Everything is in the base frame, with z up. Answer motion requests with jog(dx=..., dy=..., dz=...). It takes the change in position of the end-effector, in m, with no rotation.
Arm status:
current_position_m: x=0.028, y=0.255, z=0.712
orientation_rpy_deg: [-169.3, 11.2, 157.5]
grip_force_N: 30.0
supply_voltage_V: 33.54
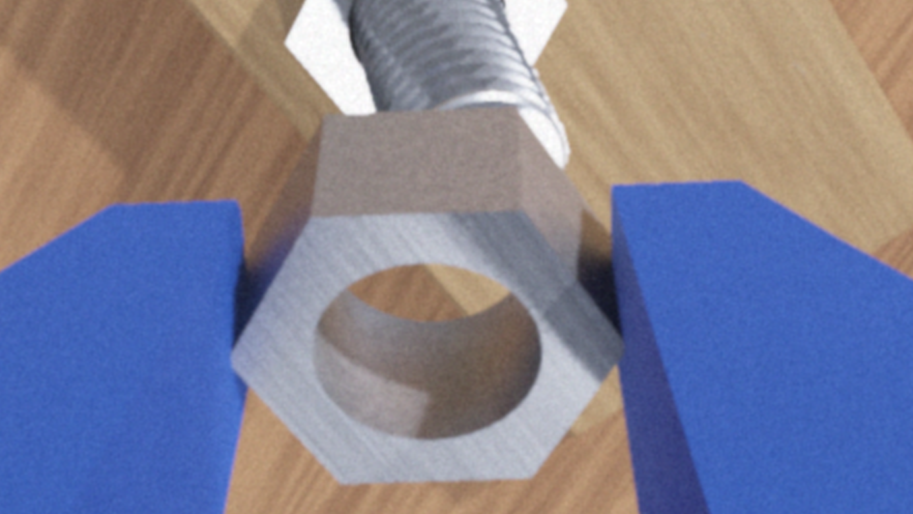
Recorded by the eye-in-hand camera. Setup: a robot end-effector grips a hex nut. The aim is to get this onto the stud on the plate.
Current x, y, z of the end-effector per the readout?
x=0.028, y=0.255, z=0.712
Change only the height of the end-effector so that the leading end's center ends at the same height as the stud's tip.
jog(dx=0.000, dy=0.000, dz=-0.008)
